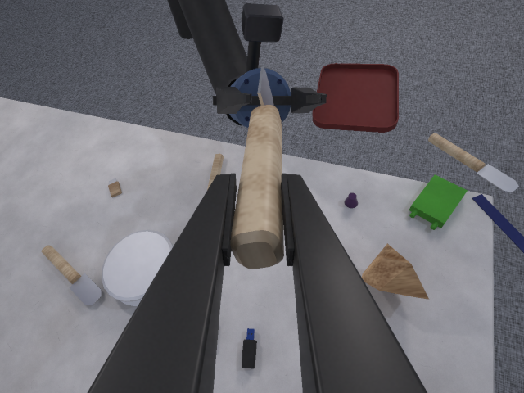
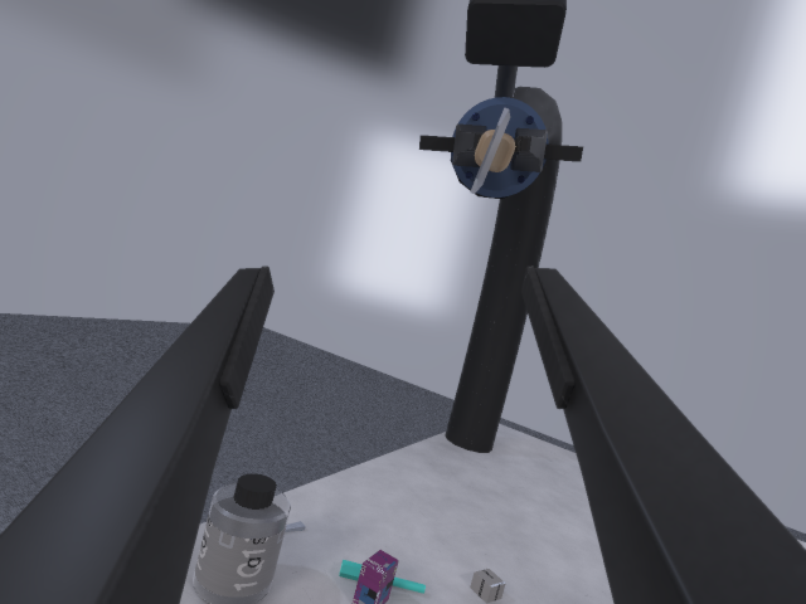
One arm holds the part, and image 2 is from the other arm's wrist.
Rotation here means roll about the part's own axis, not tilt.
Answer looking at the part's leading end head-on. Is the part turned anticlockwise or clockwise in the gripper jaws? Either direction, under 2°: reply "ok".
Clockwise
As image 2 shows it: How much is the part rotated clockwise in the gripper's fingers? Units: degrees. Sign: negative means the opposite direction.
15.8
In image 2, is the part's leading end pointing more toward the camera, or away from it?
Toward
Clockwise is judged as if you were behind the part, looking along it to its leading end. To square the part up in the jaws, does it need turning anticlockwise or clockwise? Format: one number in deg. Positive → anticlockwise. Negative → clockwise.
-15.8
